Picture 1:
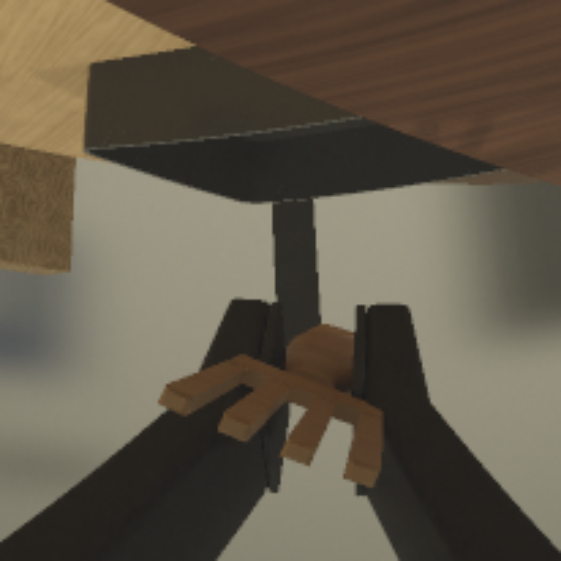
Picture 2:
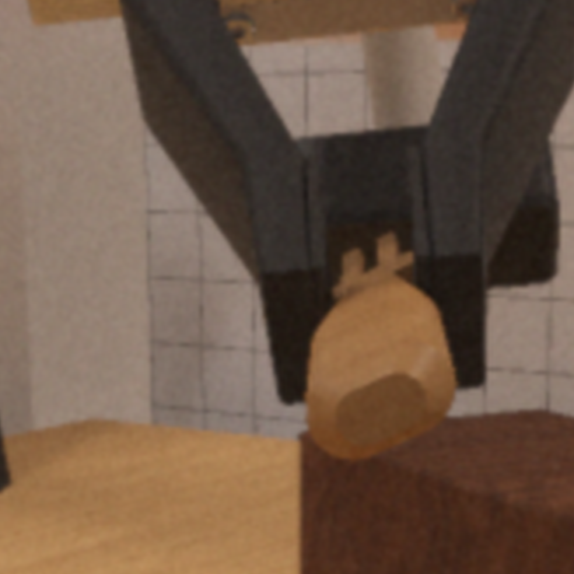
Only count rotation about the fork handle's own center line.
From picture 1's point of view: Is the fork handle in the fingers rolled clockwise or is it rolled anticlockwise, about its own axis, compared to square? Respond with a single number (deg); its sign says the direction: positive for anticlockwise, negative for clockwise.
-20
